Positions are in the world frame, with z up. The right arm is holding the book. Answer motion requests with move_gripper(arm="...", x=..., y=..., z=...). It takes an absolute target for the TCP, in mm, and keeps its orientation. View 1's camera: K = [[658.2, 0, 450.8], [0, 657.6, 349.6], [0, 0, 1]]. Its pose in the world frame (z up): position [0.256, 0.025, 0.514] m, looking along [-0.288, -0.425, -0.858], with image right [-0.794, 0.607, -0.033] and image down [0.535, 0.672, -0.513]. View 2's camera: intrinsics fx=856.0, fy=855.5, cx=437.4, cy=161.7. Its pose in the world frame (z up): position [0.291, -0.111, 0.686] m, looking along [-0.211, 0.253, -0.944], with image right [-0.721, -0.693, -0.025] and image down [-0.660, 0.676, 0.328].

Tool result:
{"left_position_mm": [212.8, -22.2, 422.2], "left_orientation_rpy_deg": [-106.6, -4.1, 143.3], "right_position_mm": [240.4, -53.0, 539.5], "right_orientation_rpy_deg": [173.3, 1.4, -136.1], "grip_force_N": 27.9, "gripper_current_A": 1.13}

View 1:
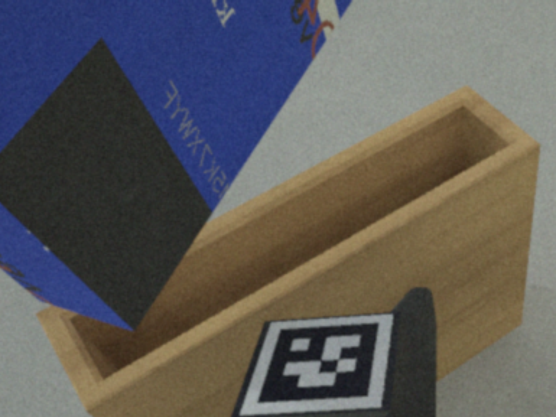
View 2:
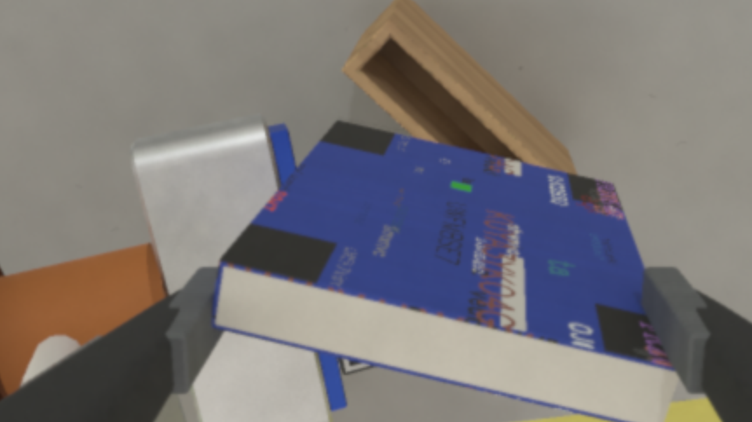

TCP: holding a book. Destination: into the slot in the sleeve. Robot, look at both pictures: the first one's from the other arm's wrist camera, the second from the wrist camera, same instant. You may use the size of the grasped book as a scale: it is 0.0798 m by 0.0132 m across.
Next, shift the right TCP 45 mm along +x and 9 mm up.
move_gripper(arm="right", x=285.4, y=-53.0, z=548.5)
